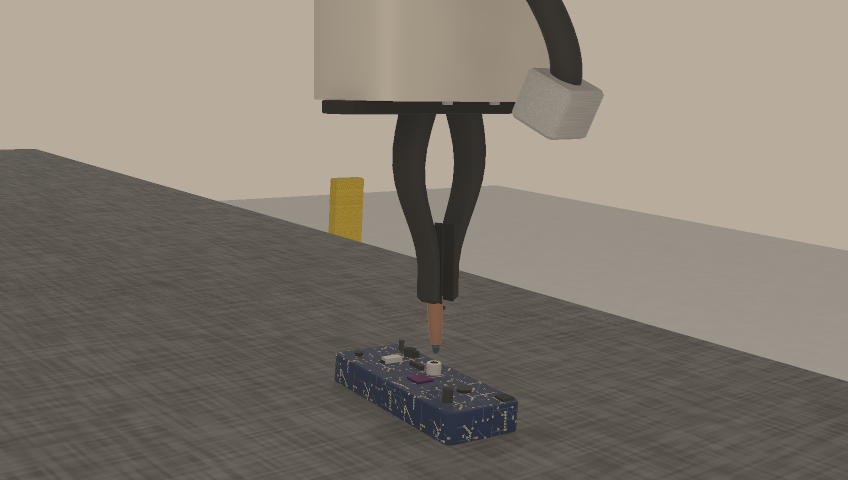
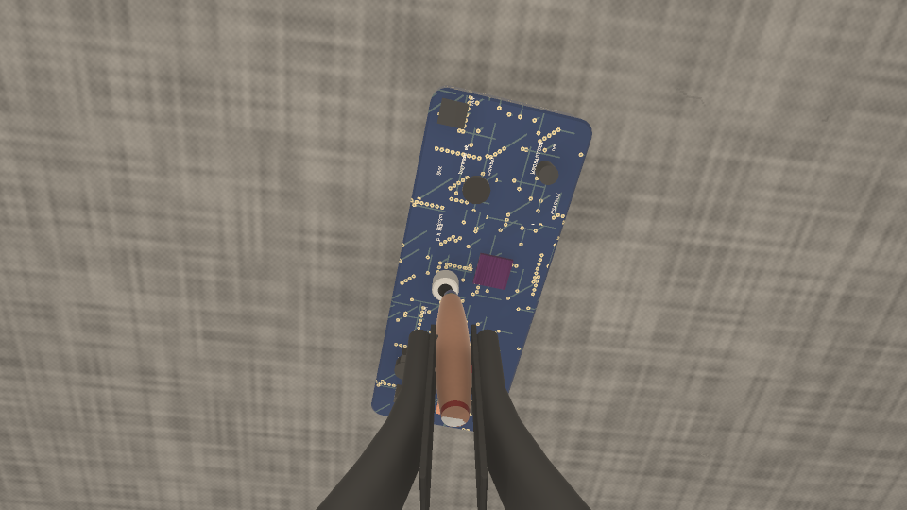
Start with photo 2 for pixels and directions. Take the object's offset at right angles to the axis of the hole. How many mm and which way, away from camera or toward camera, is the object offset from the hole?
2 mm toward the camera.
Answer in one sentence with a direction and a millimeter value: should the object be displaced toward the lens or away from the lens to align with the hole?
It should be displaced 2 mm away from the lens.
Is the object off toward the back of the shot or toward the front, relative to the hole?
Toward the front
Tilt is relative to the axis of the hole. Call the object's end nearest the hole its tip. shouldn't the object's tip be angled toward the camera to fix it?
no
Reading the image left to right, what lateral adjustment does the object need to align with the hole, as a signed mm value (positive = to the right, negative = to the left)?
-1 mm
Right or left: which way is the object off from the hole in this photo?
It's off to the right.
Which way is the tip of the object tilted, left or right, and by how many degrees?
Left, 1.6 degrees
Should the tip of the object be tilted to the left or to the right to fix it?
The tip should be tilted to the right.
